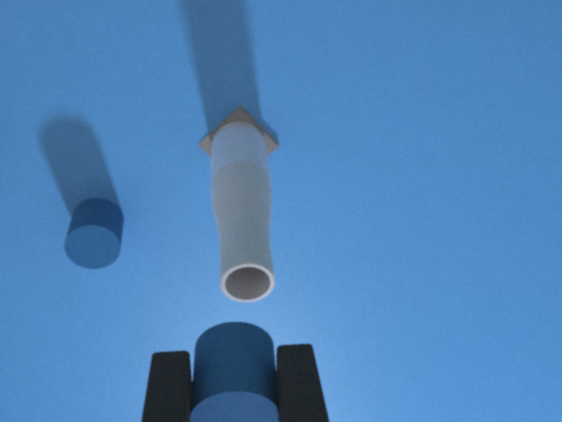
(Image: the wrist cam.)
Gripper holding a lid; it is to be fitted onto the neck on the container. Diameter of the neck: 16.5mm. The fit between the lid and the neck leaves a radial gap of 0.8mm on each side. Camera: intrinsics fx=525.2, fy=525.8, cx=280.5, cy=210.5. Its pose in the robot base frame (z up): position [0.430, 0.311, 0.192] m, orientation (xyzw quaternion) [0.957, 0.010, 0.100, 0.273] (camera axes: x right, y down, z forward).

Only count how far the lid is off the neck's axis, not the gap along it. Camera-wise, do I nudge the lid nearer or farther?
nearer
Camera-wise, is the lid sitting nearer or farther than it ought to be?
farther
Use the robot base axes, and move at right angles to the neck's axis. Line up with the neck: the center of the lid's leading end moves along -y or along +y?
+y
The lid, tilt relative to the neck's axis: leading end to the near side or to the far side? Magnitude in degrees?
far side, 1°
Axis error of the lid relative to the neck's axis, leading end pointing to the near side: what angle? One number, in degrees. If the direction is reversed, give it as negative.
-1
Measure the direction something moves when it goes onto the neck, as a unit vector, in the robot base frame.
[0.08, 0.08, -0.99]
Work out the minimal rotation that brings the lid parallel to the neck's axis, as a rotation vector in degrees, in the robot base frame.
[1, 1, 0]
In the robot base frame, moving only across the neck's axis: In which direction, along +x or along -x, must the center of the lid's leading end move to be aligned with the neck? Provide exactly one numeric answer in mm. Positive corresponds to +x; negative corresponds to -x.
4.2
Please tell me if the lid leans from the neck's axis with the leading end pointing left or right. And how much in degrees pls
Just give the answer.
right, 1°
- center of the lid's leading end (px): (234, 348)
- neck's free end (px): (247, 283)
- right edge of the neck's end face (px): (275, 282)
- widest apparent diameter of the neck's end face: 55 px
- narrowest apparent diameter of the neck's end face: 40 px
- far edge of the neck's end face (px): (248, 303)
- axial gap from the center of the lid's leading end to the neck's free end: 18.7 mm
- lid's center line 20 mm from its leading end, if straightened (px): (236, 413)
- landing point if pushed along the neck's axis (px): (232, 298)
